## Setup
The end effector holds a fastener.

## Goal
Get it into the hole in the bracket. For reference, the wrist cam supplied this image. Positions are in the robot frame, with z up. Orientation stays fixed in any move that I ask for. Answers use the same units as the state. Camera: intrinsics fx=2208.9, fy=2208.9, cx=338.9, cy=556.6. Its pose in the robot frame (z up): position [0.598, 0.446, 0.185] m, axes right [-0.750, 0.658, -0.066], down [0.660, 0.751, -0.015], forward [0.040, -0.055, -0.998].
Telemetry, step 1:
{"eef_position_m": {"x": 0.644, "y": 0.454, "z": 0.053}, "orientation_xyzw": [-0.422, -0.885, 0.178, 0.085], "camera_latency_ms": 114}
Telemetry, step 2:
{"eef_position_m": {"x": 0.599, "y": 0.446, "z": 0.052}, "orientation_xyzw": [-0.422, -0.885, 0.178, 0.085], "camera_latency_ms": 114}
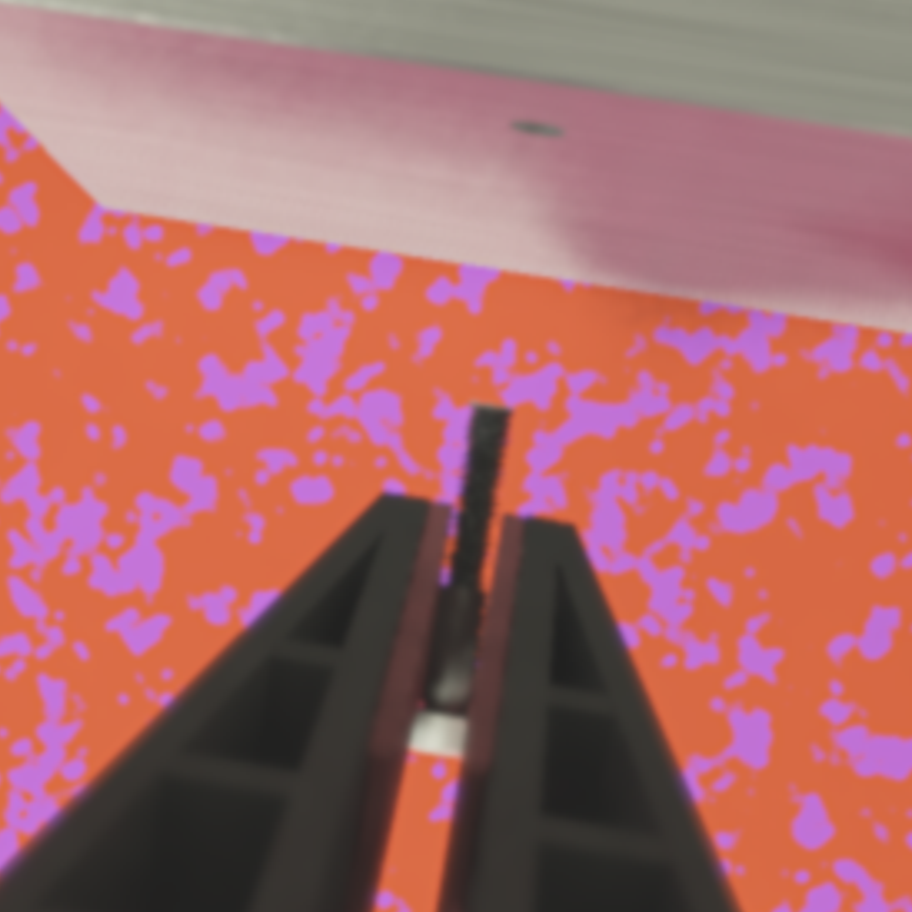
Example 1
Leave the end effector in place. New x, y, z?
{"x": 0.599, "y": 0.446, "z": 0.052}
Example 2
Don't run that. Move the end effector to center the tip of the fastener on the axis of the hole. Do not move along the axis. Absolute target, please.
{"x": 0.599, "y": 0.446, "z": 0.056}
